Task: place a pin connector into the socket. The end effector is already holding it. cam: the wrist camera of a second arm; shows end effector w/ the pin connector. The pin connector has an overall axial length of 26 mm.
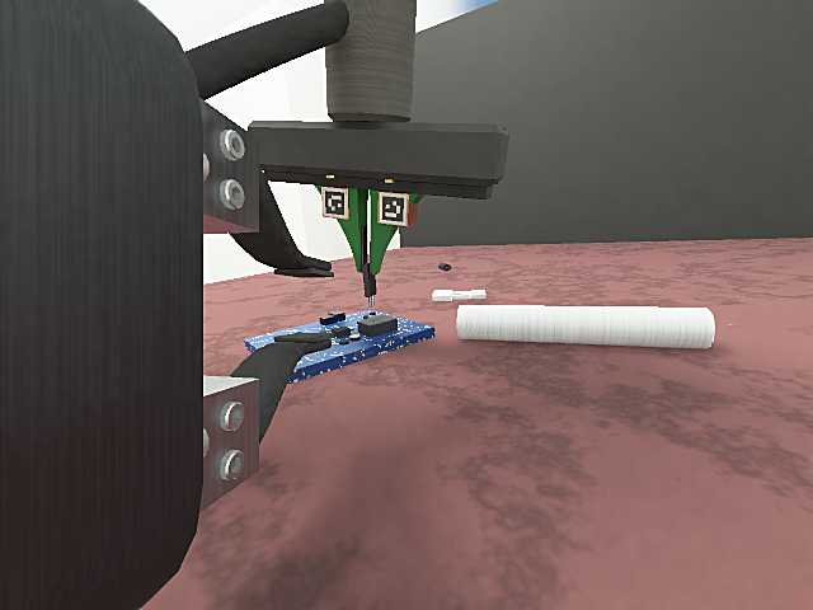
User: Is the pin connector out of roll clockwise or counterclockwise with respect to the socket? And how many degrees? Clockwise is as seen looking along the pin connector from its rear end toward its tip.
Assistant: Can't tell exactly from this view: somewhere between 14 degrees clockwise and 47 degrees counterclockwise. I'd look again from closer, or from another side.
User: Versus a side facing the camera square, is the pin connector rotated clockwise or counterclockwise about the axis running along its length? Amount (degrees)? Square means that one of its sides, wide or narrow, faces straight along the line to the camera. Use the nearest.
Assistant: Can't tell exactly from this view: probably between 40 degrees clockwise and 21 degrees counterclockwise. A closer look or another angle would help.
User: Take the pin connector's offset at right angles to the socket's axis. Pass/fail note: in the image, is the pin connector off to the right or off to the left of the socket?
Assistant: Off to the left
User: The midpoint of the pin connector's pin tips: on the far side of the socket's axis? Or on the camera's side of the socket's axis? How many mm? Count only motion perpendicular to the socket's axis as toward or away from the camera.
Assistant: Hard to tell from this view: somewhere between 20 mm to the camera's side and 7 mm to the camera's side. A closer look or another angle would help.
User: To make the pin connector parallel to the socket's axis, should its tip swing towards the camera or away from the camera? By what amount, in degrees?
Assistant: Can't tell exactly from this view: probably between 11 degrees towards and 17 degrees away. A closer look or another angle would help.
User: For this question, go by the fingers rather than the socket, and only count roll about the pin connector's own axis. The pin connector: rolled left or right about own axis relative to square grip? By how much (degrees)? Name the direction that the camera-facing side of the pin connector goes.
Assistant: Unclear from this view: probably between 49 degrees left and 12 degrees right. A closer look or another angle would help.
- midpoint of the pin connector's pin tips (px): [372, 306]
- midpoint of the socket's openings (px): [376, 319]
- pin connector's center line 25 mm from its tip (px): [368, 265]
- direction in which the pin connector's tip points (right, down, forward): [0.07, 0.97, 0.23]
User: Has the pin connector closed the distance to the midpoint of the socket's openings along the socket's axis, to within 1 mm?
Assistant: no
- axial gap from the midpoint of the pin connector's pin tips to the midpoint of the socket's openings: 10 mm
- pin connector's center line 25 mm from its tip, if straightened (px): [368, 265]
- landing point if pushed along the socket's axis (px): [373, 323]
